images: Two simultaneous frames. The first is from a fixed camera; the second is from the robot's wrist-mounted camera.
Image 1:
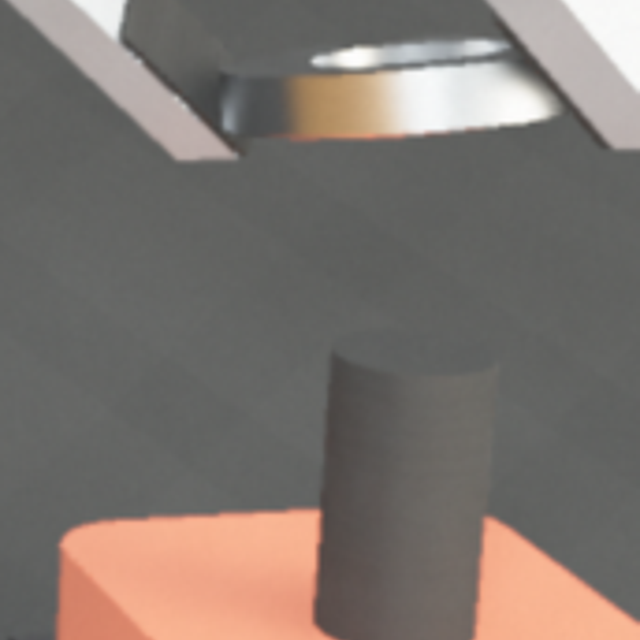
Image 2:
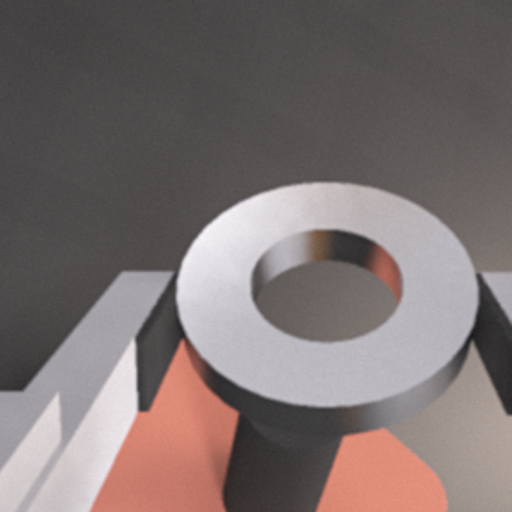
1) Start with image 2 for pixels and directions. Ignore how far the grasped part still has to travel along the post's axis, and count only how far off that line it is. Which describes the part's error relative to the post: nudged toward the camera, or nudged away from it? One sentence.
It's nudged toward the camera.
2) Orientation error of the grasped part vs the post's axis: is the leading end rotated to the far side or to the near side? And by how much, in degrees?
0 degrees
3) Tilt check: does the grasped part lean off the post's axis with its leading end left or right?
right
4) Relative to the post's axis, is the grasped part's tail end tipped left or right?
left
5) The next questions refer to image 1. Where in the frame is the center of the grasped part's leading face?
[414, 113]
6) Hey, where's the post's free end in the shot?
[414, 351]
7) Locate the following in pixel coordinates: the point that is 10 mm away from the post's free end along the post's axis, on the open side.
[419, 277]
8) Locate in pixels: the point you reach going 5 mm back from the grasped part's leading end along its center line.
[411, 74]
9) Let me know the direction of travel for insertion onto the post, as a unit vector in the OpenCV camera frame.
[-0.01, 0.97, 0.24]
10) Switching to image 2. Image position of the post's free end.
[297, 400]
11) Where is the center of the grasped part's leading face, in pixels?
[326, 314]
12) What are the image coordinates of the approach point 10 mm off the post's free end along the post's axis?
[306, 370]
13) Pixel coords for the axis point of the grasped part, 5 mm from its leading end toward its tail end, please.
[326, 294]
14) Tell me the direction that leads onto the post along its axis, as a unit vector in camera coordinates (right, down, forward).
[-0.14, 0.68, 0.72]
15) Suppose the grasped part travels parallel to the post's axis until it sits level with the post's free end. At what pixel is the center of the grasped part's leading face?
[295, 421]
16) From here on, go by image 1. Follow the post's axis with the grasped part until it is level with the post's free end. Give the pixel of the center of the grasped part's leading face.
[396, 359]
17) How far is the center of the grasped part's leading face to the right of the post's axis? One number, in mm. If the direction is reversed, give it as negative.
-2.2
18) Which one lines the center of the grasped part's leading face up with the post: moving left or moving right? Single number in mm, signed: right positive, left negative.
2.2
